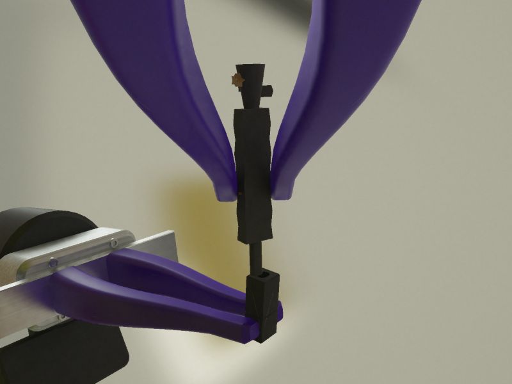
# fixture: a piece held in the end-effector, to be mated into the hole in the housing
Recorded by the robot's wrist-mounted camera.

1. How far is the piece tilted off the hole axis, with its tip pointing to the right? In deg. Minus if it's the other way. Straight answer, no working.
3.9

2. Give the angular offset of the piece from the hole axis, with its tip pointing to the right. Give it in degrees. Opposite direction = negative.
3.9

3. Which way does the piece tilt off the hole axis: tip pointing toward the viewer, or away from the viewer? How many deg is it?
3.0° toward

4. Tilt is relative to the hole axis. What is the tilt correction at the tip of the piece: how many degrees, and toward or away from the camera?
3.0° away from the camera

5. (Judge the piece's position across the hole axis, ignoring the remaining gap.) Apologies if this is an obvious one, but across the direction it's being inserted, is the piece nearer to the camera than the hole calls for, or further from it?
nearer

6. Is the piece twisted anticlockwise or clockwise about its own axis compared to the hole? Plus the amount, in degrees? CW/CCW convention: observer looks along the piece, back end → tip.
Unclear from this view: probably between 40.0° clockwise and 3.0° clockwise. A closer look or another angle would help.

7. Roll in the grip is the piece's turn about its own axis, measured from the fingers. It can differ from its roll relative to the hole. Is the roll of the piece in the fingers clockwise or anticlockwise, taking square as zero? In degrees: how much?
Unclear from this view: probably between 6.0° anticlockwise and 42.0° anticlockwise. I'd look again from closer, or from another side.

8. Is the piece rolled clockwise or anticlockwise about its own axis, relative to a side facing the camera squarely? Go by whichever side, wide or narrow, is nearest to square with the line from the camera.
anticlockwise
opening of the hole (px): [263, 274]
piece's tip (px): [256, 274]
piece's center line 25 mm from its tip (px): [254, 203]
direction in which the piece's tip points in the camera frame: [0.02, 0.98, 0.21]
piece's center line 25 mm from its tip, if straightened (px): [259, 204]
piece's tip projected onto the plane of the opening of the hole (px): [256, 277]
